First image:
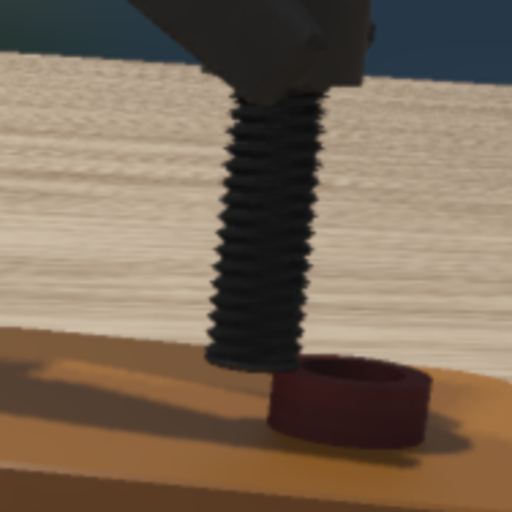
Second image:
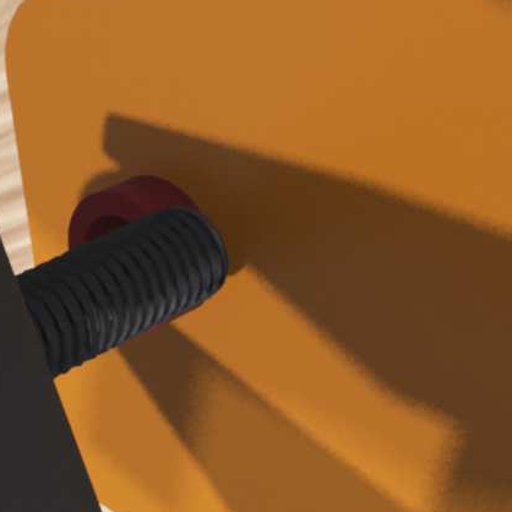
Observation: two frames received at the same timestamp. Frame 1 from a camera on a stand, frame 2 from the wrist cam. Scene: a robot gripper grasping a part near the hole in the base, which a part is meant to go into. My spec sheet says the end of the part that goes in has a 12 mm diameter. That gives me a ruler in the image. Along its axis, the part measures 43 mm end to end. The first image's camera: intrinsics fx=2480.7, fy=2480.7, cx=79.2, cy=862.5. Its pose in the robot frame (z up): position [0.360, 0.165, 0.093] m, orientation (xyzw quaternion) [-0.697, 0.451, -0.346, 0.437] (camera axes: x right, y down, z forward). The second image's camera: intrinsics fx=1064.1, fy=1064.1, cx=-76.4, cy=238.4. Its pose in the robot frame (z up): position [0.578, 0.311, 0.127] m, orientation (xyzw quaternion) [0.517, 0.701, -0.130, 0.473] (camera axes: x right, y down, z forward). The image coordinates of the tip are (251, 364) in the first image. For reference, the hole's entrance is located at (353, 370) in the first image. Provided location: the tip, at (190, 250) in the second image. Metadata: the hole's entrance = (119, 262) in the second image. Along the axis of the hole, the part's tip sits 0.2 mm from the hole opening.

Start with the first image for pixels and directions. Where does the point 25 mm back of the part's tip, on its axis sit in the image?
(274, 147)

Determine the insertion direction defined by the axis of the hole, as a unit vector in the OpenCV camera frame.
[-0.09, 0.92, 0.38]

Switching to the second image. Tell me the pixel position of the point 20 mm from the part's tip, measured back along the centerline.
(68, 310)

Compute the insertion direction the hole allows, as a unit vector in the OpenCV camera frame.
[0.80, -0.31, 0.52]

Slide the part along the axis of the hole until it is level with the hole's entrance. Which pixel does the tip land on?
(191, 250)

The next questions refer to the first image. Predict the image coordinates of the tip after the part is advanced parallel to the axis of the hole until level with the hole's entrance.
(251, 366)

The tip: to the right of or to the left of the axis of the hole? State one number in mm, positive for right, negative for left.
-12.1

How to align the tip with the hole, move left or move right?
right

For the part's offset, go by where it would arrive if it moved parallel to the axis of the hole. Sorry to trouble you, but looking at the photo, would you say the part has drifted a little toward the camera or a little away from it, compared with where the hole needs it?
toward

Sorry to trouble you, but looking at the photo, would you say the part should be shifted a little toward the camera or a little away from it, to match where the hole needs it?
away

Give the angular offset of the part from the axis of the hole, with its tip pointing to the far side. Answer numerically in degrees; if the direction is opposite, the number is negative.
0

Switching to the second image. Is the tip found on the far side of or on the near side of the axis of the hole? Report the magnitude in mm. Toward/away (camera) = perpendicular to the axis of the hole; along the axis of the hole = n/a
near side, 12.7 mm
